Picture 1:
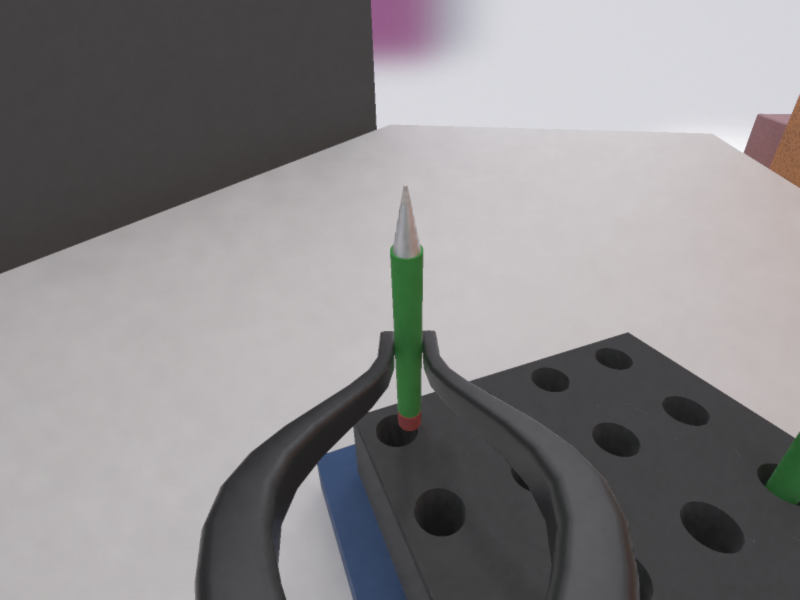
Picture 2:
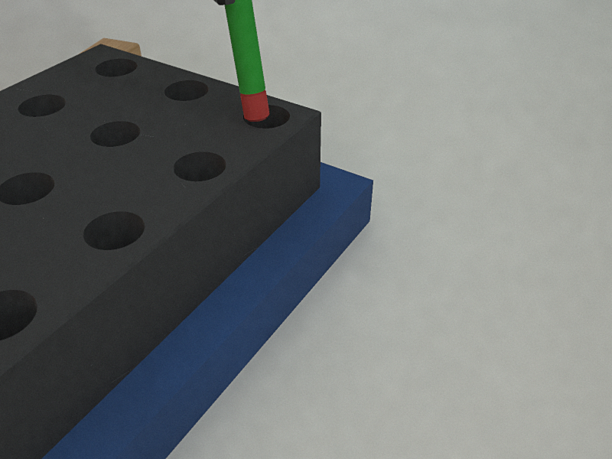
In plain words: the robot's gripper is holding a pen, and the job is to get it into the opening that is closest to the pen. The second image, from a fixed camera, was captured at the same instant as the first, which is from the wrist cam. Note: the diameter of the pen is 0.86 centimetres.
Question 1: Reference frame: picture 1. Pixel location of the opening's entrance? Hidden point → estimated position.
(396, 430)

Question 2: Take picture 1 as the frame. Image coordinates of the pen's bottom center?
(409, 422)

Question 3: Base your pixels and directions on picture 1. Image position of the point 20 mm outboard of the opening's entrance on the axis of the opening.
(395, 390)

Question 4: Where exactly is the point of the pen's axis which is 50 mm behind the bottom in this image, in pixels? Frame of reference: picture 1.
(408, 331)

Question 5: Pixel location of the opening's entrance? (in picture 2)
(266, 116)

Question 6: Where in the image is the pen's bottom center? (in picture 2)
(257, 118)

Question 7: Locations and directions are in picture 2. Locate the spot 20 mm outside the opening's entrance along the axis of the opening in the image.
(264, 61)

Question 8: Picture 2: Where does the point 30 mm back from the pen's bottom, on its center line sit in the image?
(242, 27)

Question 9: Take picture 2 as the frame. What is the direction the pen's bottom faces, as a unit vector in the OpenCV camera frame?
[0.12, 0.86, 0.50]

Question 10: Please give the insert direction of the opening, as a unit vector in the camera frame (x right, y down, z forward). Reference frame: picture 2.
[0.00, 0.76, 0.64]

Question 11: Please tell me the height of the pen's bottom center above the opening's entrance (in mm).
2 mm

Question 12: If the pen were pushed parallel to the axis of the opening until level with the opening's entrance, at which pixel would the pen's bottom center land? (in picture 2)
(257, 123)

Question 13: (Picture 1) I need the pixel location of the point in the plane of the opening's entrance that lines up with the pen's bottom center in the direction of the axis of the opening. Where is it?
(409, 425)

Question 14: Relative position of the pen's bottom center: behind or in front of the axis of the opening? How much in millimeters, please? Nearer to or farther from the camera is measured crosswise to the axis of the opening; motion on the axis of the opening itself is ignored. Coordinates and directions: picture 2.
In front, 4 mm

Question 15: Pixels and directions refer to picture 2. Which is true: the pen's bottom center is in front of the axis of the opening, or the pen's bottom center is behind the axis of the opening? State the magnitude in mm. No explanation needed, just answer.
In front, 4 mm

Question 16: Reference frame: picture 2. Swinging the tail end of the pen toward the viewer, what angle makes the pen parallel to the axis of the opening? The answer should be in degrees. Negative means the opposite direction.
10.3

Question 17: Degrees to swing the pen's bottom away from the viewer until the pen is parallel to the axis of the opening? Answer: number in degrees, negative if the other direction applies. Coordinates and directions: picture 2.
10.3

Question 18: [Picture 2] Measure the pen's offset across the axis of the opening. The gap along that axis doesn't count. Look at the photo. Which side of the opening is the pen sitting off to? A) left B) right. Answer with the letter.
A

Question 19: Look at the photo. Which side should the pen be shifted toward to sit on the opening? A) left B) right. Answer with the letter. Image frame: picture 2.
B

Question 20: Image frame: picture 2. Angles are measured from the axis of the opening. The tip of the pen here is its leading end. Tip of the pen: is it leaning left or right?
Right.
